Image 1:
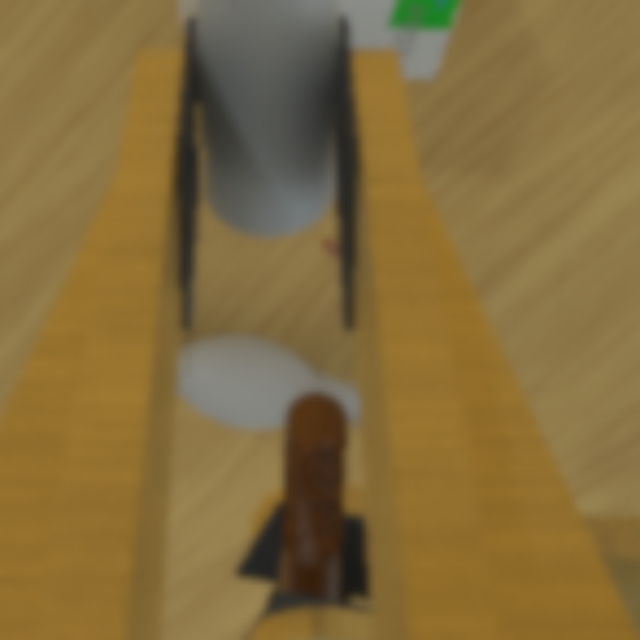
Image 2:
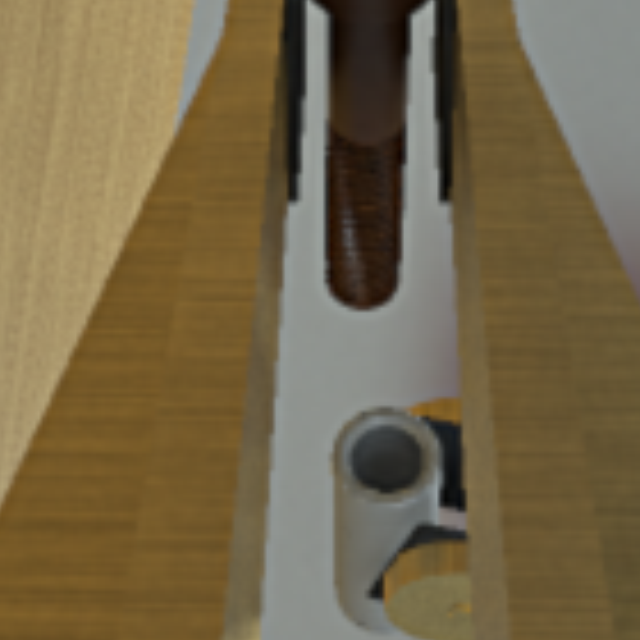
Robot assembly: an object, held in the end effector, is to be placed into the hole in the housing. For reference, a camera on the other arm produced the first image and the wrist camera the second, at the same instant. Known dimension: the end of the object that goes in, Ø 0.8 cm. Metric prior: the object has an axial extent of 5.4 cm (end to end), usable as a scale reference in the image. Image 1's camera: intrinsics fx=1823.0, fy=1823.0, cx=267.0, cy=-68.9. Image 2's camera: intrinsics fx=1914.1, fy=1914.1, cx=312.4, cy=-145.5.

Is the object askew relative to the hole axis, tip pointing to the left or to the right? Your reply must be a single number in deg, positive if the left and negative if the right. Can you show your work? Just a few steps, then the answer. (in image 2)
Tip at [362, 280]
30 mm back along its center line: [367, 98]
If it were straight, that would be at [363, 101]
The difference has a component of 3.9 px to the right
At about 10.62 px/mm, that's 3.9 / 10.62 = 0.4 mm
Its tail end leans asin(0.4 / 30) = 1° that way, so its tip points to the left
=> 1
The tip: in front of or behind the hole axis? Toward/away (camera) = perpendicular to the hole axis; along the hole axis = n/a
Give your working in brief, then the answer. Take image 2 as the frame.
Image 2: tip at [362, 280], hole at [386, 455]
Image 1: tip at [316, 417], hole at [268, 187]
Let g be the gap along the axis, d the offset away from image 2's camera, and s the offset to the right in image 2
s ≈ -3.0 mm
In image 2 it looks 17.4 mm out along the axis: 0.47 g + 0.88 d + 0.01 s = 17.4
In image 1 it looks 27.9 mm out along the axis: 0.64 g - 0.02 d + 0.77 s = 27.9
Solving: g = 47.0 mm, d = -5.3 mm
=> in front
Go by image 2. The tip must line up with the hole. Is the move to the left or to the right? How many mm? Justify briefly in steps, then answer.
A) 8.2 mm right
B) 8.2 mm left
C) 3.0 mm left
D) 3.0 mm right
Tip at [362, 280], hole at [386, 455]
Gap along the axis ≈ 47.0 mm
Pushed straight in, it lands at [362, 496]
Its miss has a component of 24.2 px to the left
Scale that way ≈ 8.12 px/mm
Offset = 24.2 / 8.12 = 3.0 mm
=> D
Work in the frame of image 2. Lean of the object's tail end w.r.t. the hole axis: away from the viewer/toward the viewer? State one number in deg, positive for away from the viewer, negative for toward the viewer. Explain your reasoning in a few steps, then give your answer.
Tip at [362, 280]
30 mm back along its center line: [367, 98]
If it were straight, that would be at [363, 101]
The difference has a component of 3.4 px away from the viewer
At about 8.38 px/mm, that's 3.4 / 8.38 = 0.4 mm
Its tail end leans asin(0.4 / 30) = 1° that way, so its tip points toward the viewer
=> 1
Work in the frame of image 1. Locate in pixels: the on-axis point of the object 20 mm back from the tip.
[313, 506]
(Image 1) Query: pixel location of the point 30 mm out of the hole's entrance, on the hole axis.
[270, 356]
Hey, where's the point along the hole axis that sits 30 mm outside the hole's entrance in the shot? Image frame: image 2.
[389, 323]
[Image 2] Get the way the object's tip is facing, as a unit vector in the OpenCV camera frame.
[0.00, 0.73, 0.69]
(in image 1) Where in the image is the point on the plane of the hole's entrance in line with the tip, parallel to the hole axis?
[321, 165]
